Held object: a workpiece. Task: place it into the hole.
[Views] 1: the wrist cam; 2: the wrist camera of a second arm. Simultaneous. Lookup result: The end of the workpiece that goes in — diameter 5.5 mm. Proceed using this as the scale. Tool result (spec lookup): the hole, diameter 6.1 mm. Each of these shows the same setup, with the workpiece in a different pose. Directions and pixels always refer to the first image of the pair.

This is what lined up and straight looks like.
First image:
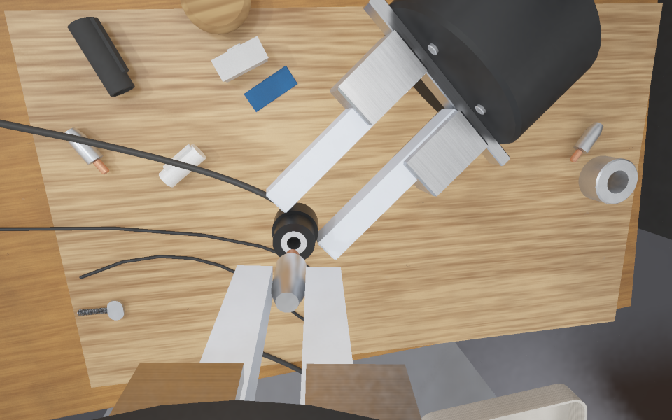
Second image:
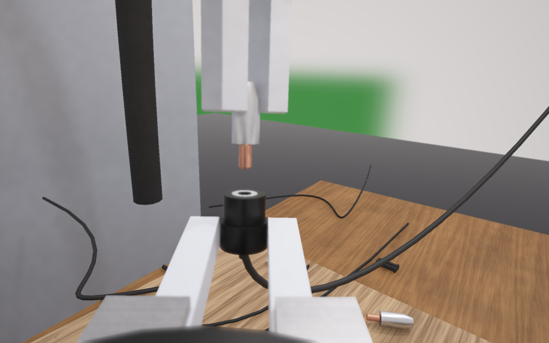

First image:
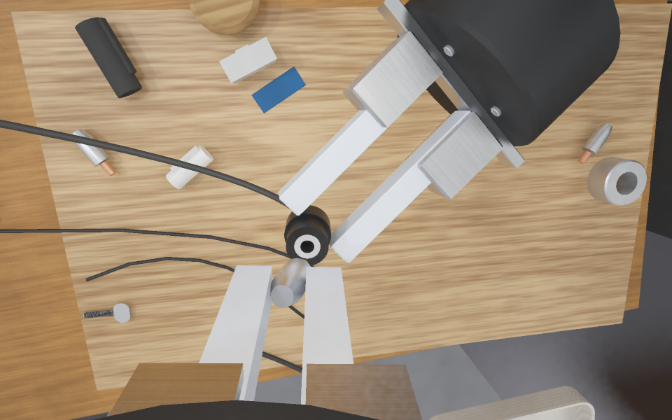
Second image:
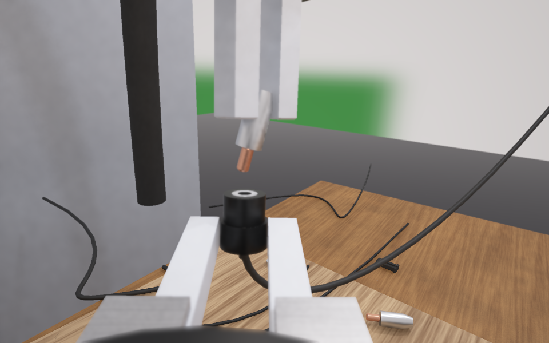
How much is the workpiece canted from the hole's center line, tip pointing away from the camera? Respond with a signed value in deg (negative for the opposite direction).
10
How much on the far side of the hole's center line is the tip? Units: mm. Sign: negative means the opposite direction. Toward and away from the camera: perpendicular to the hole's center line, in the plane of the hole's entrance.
4
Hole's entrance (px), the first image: [307, 246]
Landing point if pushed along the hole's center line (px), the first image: [303, 254]
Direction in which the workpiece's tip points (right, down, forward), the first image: [0.10, -0.16, 0.98]

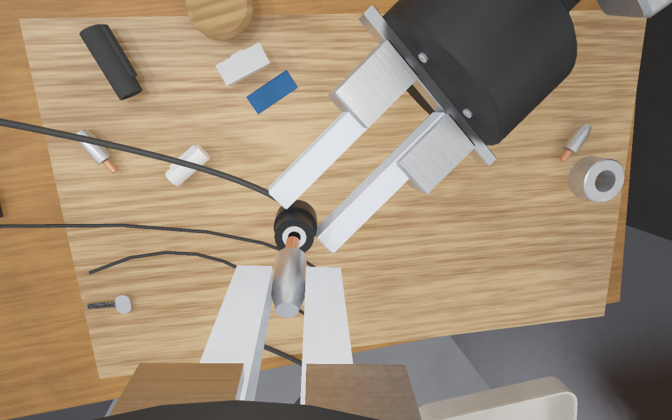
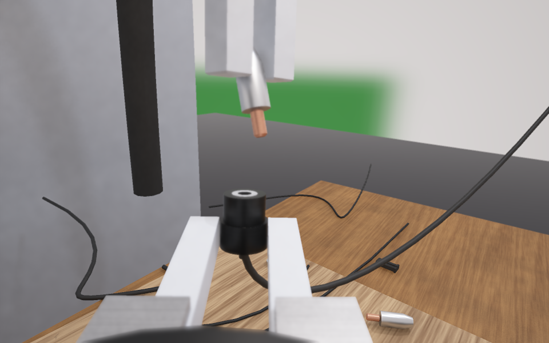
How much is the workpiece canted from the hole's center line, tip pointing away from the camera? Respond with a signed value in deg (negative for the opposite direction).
-16
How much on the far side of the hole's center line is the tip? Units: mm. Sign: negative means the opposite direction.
-10
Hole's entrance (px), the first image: [294, 237]
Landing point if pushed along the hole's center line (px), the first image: [295, 217]
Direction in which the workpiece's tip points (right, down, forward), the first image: [-0.03, -0.59, 0.81]
